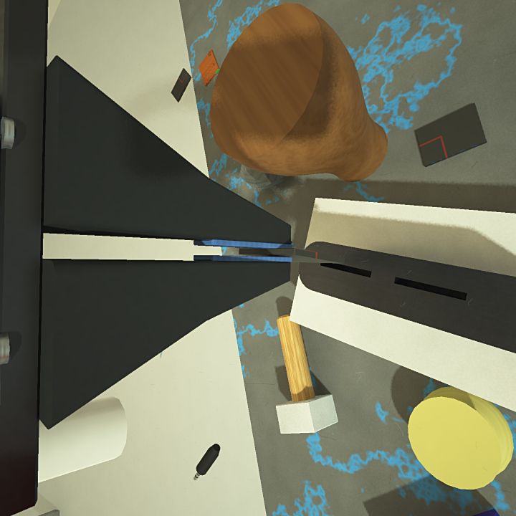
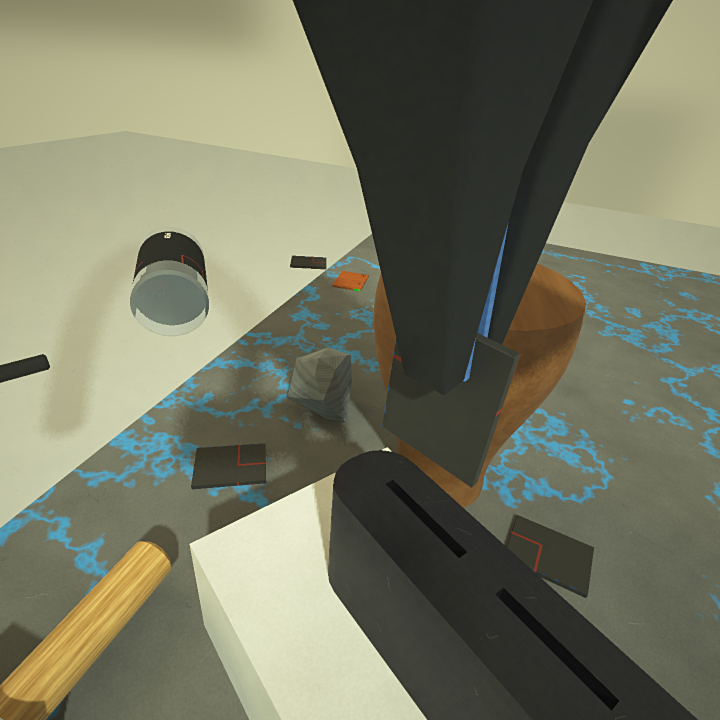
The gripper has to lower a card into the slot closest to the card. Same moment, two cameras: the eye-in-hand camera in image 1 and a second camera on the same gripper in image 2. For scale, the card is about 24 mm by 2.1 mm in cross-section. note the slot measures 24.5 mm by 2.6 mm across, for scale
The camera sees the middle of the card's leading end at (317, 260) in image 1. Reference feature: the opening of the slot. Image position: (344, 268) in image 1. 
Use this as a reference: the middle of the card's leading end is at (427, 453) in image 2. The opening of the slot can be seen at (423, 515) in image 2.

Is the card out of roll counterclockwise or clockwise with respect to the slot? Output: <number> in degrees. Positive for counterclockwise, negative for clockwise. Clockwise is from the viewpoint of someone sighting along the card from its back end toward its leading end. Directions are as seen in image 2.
10
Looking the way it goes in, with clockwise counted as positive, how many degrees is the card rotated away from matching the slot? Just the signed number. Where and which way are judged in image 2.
-10
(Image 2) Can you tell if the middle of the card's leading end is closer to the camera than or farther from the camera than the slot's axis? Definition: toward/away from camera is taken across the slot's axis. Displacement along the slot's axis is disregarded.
farther
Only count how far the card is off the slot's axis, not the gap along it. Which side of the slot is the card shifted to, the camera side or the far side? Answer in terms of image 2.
The far side, 3.1 mm.
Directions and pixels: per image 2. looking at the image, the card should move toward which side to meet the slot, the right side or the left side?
the right side
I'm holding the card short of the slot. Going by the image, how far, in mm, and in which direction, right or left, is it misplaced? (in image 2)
2.0 mm, left
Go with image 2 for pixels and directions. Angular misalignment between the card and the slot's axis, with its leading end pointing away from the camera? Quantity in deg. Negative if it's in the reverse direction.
2
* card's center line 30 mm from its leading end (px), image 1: (268, 251)
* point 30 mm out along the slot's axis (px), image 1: (301, 261)
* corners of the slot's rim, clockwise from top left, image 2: (385, 484), (393, 479), (467, 552), (459, 558)
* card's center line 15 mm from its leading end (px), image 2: (439, 399)
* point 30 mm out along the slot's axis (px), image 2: (445, 412)
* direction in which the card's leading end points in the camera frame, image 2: [-0.10, 0.82, 0.56]
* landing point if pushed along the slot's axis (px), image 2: (417, 503)
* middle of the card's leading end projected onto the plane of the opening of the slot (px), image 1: (338, 263)
